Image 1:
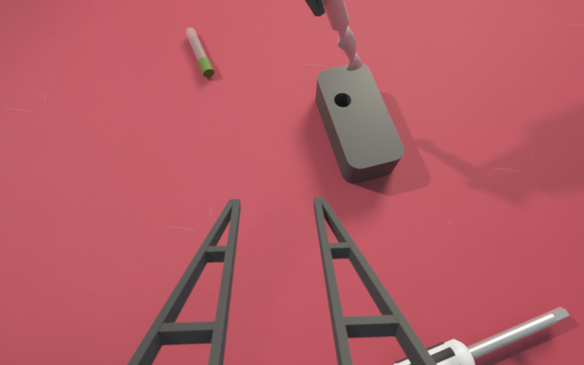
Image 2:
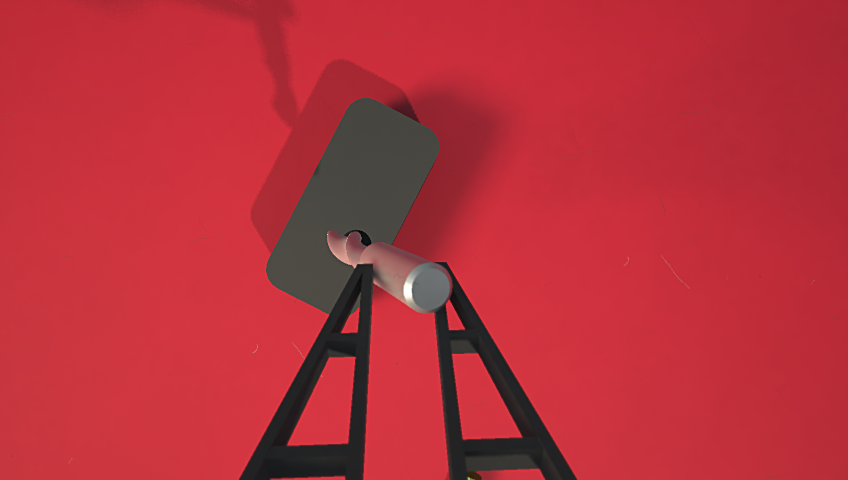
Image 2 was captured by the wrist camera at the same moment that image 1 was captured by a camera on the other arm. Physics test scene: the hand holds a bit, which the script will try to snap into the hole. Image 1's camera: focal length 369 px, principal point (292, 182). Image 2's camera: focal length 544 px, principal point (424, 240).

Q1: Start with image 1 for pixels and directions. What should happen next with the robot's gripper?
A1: Swing the bit's tail end 17 deg right and 13 deg away from the camera, pivoting on its leading end. Shift the bit 2.7 mm left and 1.3 mm towards the camera. Then guide it straight in.
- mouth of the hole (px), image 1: (342, 100)
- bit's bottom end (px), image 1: (354, 67)
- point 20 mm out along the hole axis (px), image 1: (346, 83)
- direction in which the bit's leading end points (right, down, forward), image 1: [0.32, 0.23, 0.92]
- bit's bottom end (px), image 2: (339, 241)
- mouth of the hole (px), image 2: (356, 245)
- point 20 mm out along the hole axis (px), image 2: (351, 245)
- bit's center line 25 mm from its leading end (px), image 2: (358, 250)
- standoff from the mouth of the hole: 36.7 mm
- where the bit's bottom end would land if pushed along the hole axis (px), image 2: (349, 241)
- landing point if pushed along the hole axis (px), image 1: (346, 99)
